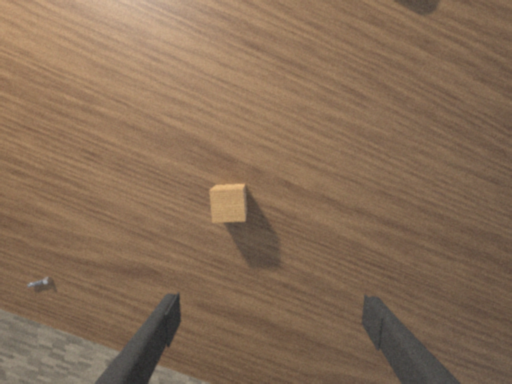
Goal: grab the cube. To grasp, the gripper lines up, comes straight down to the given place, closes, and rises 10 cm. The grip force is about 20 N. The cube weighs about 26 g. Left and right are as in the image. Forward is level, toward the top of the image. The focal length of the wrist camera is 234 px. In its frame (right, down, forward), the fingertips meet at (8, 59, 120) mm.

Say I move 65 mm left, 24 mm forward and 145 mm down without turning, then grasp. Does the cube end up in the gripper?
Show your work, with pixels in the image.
Open fingertips: (164, 200) and (248, 201)
Their height above the table: 21 mm
Way in: clear.
The fingers overlap it by 14 mm from their tips.
Width at the pads: 34 mm
Once gripped, the pads press on it head-on.
Weight: about 26 g
Center of mass: (229, 202), 2 mm horizontally from the middle of where it's gripped
The pads can hold that.
Answer: Yes

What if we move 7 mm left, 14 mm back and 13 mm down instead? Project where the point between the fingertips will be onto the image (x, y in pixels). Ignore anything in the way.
(257, 313)

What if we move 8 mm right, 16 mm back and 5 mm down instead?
(284, 328)

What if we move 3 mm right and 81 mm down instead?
(270, 244)

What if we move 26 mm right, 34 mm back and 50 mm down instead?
(302, 303)

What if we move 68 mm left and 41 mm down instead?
(169, 267)

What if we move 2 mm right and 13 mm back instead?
(273, 329)

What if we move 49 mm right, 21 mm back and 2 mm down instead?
(363, 342)
